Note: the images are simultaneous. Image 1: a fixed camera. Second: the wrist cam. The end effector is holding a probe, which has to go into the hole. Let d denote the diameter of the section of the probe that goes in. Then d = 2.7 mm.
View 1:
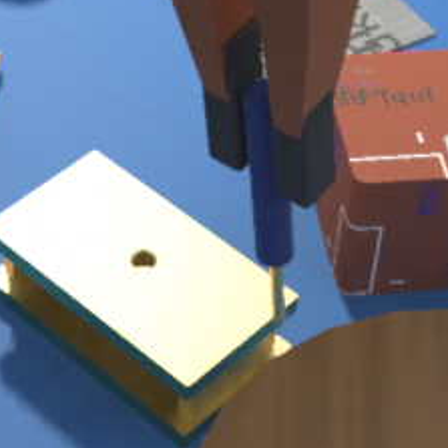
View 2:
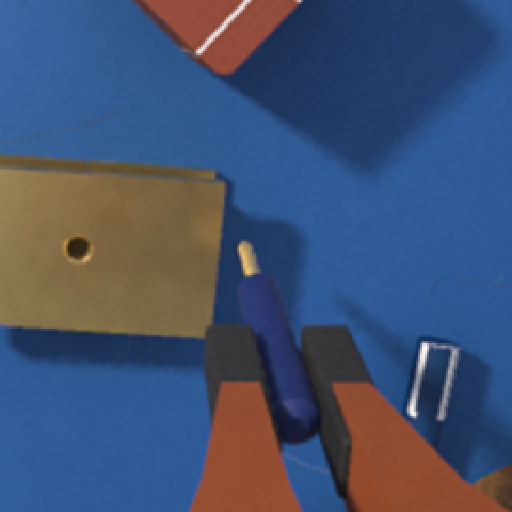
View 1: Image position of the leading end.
(280, 328)
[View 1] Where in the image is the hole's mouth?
(143, 259)
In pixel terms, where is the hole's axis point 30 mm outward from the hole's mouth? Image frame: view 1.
(147, 159)
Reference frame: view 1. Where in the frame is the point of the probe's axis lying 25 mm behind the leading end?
(275, 253)
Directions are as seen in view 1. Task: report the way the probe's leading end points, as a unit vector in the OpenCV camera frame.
[0.11, 0.68, 0.72]
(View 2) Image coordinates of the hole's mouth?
(78, 249)
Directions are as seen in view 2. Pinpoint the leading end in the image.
(243, 241)
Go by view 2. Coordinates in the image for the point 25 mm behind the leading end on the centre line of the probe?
(257, 290)
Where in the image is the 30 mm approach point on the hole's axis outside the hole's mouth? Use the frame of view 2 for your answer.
(74, 287)
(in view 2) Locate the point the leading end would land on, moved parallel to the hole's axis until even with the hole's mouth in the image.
(241, 238)
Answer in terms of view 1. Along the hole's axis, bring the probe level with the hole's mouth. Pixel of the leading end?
(278, 337)
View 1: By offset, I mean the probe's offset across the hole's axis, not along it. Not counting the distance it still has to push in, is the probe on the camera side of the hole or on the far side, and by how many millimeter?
On the camera side, 18 mm.
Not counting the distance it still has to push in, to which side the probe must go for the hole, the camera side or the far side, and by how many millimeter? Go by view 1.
To the far side, 18 mm.
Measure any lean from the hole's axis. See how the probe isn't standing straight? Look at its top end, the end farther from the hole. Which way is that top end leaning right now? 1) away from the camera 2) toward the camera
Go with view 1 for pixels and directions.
2
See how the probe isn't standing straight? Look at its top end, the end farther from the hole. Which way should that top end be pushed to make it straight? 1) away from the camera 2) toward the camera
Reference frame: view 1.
1
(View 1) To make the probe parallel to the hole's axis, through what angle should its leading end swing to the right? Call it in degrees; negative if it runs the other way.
-7
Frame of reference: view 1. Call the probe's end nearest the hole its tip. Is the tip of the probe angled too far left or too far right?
Too far right
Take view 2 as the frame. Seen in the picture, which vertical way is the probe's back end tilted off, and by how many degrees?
Down, 8°
